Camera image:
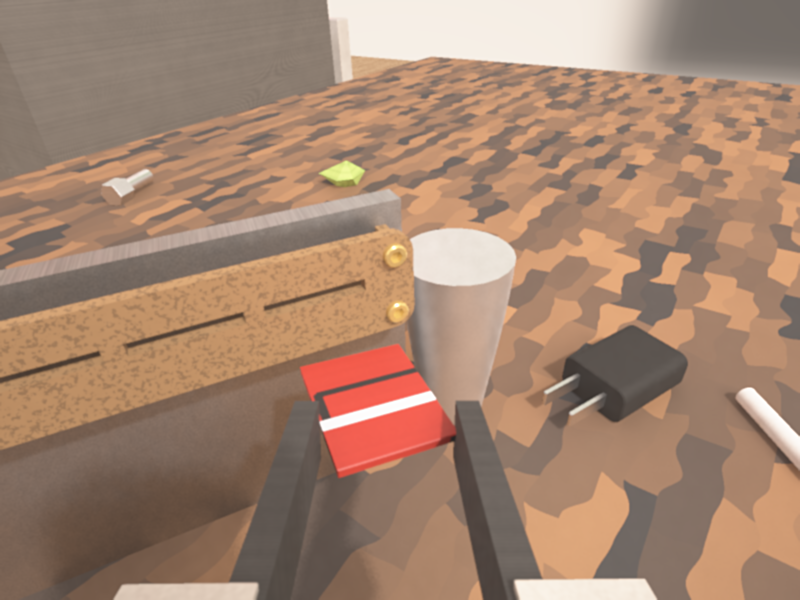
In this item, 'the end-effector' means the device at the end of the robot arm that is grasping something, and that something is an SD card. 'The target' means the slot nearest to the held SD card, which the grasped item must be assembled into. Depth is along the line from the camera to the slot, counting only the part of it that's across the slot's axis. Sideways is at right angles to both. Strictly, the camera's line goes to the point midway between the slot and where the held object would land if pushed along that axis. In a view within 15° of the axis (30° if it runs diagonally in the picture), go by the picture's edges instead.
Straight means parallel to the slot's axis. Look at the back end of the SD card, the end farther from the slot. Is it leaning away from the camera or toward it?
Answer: Toward it

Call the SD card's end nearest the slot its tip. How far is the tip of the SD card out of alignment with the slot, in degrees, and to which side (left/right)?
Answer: 2 degrees, right

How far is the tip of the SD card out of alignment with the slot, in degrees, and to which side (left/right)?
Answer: 2 degrees, right

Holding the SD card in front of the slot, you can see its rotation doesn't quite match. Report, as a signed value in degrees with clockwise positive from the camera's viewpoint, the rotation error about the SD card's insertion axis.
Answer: +3 degrees

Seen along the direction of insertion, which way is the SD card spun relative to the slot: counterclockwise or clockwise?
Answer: It's spun clockwise.

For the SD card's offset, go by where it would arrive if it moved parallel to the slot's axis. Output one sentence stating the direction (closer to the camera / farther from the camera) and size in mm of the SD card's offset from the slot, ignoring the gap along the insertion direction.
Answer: The SD card is 10 mm farther from the camera.

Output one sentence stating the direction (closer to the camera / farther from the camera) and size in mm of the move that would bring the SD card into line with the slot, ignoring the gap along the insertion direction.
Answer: Move it 10 mm closer to the camera.
